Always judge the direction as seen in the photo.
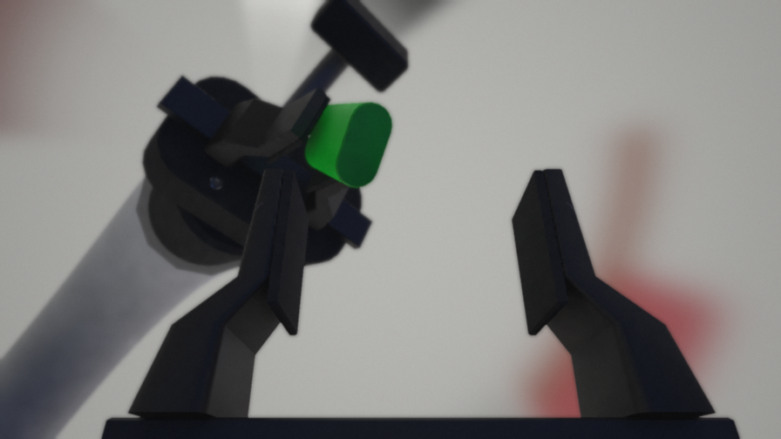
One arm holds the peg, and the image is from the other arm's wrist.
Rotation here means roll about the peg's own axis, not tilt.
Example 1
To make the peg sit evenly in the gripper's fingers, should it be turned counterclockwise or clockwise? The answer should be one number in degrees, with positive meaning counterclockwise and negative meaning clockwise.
-19
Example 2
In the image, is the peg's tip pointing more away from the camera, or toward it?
toward
